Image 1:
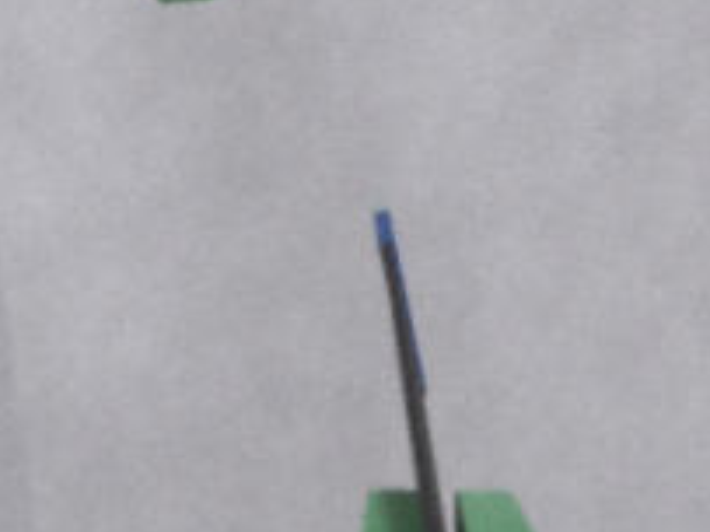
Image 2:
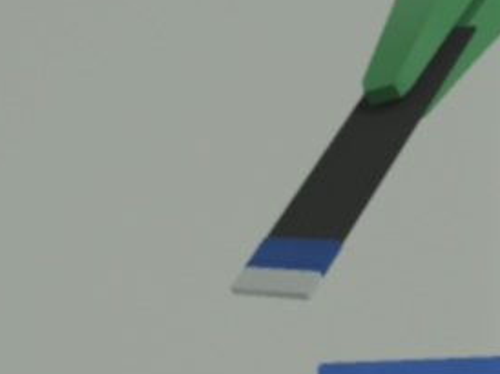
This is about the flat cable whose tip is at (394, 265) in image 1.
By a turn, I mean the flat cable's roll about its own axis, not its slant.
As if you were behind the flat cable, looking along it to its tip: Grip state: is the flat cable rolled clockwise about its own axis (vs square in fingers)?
No
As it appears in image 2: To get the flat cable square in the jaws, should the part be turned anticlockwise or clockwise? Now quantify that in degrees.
12 deg anticlockwise
